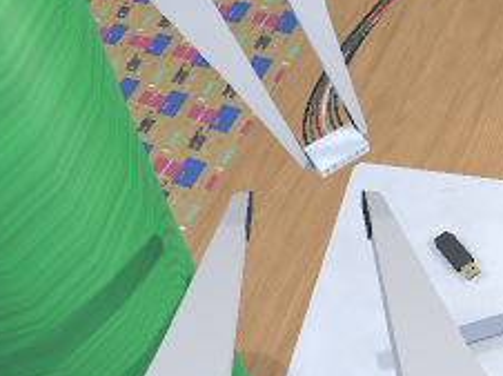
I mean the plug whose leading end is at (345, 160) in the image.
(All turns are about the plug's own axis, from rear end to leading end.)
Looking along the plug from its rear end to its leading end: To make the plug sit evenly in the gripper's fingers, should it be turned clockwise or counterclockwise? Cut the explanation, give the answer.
clockwise
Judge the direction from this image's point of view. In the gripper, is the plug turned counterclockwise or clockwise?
clockwise
